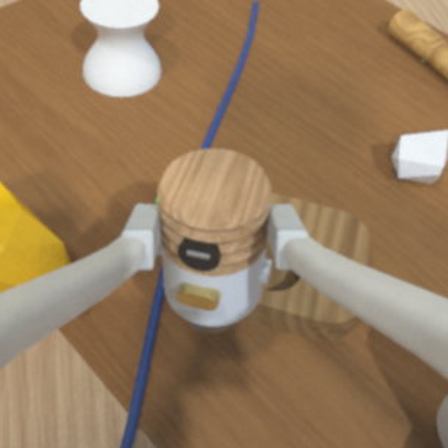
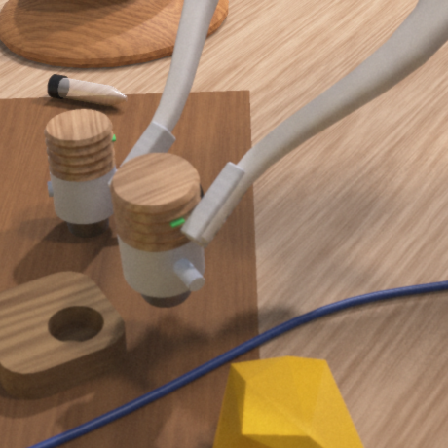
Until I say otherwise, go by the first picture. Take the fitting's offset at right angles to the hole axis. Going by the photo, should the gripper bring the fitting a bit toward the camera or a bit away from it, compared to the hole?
A bit away from the camera, 25.6 mm.
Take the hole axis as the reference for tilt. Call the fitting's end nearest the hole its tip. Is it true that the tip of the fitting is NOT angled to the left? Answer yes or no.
yes
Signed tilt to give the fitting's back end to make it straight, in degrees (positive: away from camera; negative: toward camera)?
-6°
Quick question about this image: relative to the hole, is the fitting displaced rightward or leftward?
It's displaced leftward.
